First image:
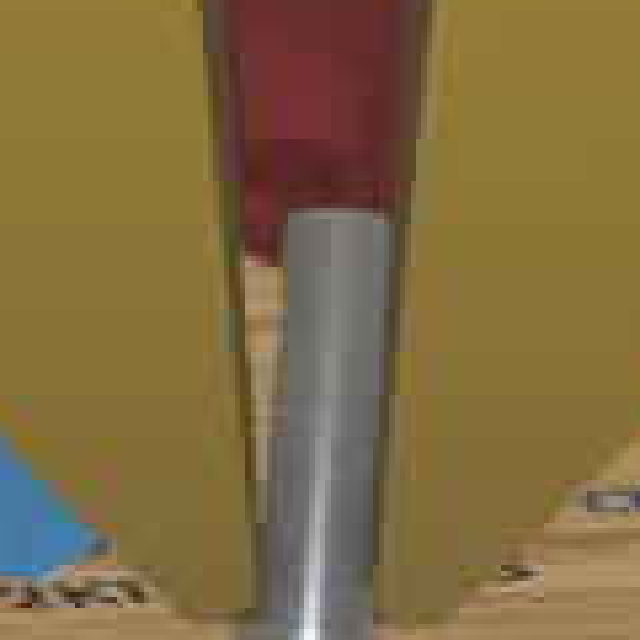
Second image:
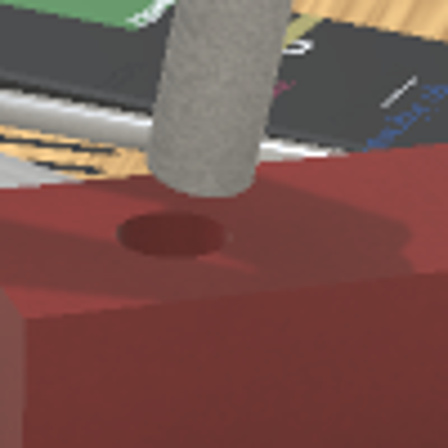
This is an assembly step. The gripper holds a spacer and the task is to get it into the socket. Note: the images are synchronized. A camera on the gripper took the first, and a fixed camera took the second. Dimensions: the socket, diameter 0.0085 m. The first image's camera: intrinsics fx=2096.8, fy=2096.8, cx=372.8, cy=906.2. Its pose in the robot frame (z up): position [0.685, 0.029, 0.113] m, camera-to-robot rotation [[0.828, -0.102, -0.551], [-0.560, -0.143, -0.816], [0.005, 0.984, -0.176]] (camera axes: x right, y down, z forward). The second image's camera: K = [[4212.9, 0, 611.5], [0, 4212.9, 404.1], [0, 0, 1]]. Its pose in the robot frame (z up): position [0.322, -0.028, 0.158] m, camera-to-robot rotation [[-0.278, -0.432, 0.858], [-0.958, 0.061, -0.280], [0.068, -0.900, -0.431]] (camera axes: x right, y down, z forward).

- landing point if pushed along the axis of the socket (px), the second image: (197, 217)
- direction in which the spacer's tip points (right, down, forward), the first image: [0.08, -1.00, -0.03]
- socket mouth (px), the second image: (173, 234)
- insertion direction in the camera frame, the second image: [-0.07, 0.90, 0.43]
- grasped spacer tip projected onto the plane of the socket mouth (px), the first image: (342, 172)

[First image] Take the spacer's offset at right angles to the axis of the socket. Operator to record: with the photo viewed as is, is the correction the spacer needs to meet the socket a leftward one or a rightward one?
Leftward

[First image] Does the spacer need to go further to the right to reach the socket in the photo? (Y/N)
N

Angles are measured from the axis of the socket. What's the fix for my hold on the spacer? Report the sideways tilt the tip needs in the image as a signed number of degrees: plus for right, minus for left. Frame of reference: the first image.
-4.6°

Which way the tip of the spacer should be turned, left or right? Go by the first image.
It should be turned to the left.
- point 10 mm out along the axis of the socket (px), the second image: (176, 108)
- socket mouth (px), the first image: (291, 169)
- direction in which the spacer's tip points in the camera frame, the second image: [-0.23, 0.80, 0.55]
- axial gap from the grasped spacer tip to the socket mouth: 4 mm
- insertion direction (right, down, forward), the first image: [0.00, -0.98, 0.18]
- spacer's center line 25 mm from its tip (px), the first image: (314, 570)
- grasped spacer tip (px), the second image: (199, 166)
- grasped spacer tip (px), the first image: (342, 224)

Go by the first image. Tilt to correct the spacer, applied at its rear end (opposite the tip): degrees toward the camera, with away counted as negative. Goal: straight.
12.0°

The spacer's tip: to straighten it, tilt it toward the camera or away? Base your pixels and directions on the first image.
Away, by 12.0°.

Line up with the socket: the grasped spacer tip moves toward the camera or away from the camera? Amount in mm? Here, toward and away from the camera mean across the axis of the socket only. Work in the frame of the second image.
toward, 3 mm
